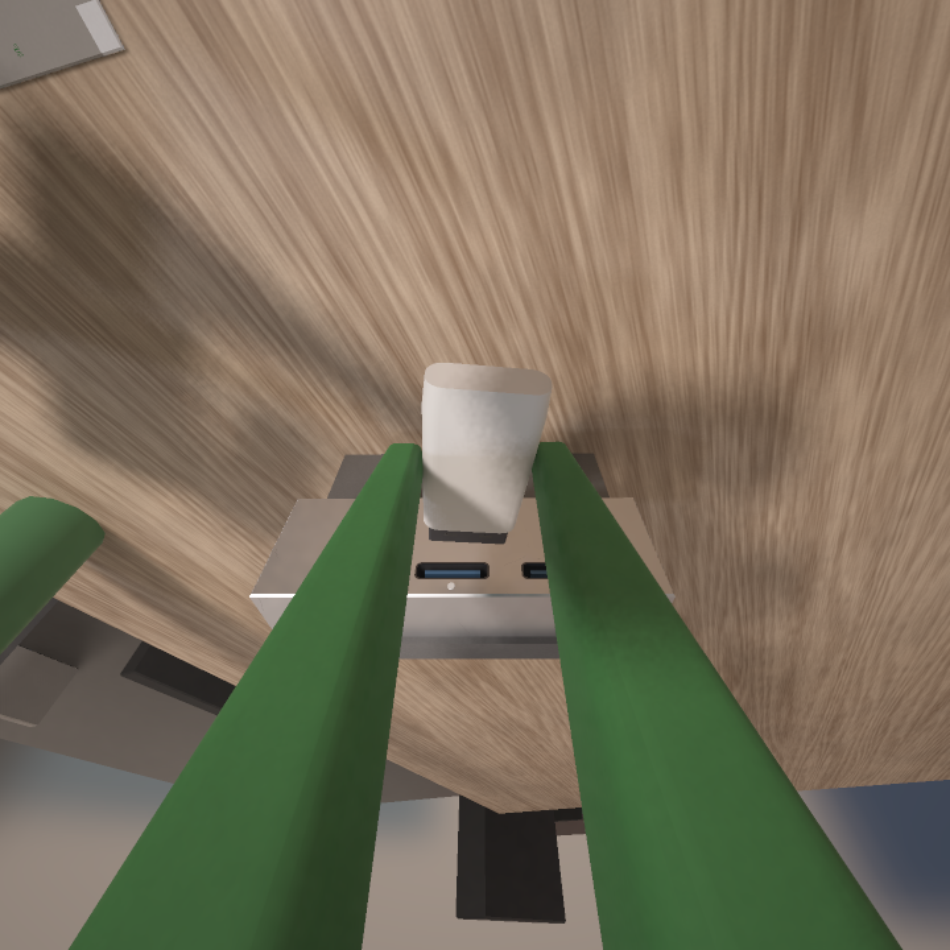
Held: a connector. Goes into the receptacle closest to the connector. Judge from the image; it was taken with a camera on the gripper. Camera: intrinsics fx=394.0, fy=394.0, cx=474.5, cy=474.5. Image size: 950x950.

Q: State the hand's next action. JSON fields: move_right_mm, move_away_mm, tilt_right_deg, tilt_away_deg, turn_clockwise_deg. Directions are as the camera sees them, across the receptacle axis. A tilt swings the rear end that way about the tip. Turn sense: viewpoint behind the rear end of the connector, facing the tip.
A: {"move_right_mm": -4.6, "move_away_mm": 0.5, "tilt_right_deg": -5, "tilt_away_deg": 8, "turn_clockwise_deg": 1}

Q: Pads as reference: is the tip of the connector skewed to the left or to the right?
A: Left

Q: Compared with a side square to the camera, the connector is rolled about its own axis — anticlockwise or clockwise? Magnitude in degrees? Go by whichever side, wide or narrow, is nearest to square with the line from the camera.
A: Anticlockwise, 6 degrees
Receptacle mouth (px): (452, 570)
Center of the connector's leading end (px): (467, 535)
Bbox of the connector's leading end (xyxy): [428, 526, 505, 545]
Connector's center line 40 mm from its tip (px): (483, 417)
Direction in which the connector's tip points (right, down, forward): [-0.09, 0.66, 0.75]
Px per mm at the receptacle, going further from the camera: 2.9
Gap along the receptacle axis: 15 mm
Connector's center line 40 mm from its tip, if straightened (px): (462, 399)
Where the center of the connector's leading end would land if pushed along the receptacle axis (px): (468, 571)
